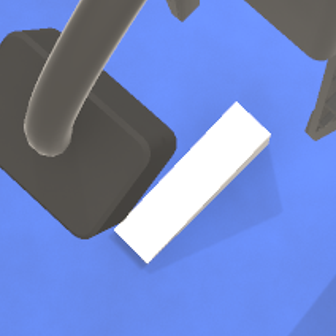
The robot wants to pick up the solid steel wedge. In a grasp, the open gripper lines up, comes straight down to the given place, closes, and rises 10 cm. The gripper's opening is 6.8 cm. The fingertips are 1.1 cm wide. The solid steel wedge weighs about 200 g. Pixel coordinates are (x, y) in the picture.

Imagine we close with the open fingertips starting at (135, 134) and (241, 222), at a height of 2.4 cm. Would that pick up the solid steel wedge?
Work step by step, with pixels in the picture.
Way in: clear.
Between the pads: nothing. They close 1.1 cm short of it.
Answer: No.
